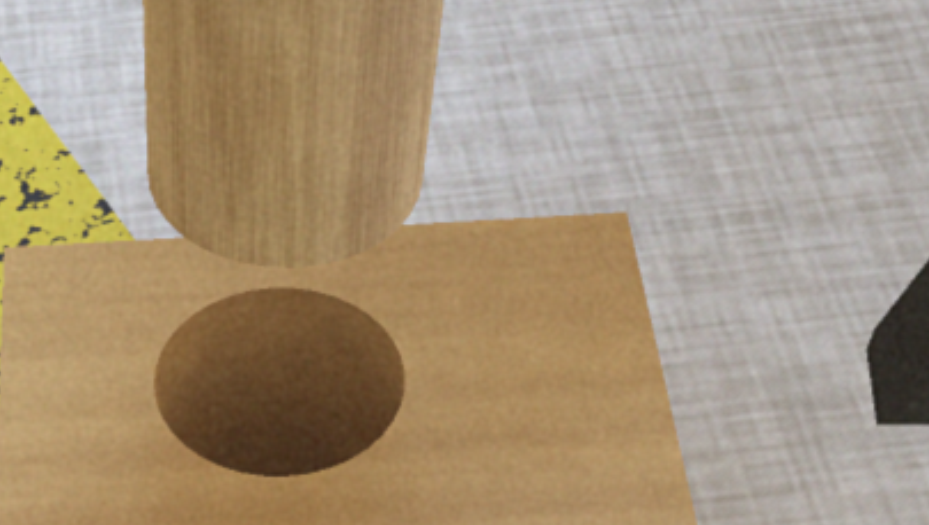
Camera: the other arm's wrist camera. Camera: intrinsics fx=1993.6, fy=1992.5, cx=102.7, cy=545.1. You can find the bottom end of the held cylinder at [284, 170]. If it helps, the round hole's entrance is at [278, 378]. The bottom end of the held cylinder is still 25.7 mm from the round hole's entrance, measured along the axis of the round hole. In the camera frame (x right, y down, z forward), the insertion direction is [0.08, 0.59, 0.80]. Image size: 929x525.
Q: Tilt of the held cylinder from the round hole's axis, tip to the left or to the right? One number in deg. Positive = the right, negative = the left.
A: -2.2
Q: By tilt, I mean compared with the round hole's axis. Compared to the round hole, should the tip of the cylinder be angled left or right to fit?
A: Right.
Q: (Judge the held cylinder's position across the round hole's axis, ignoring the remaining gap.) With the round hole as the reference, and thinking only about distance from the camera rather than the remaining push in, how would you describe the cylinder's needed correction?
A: Closer to the camera
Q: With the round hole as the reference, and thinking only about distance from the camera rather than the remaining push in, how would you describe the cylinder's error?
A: Further from the camera than the target
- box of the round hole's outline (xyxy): [154, 288, 404, 476]
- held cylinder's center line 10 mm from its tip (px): [288, 77]
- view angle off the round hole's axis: 41.3°
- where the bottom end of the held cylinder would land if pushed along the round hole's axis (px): [285, 371]
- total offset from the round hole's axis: 1.1 mm
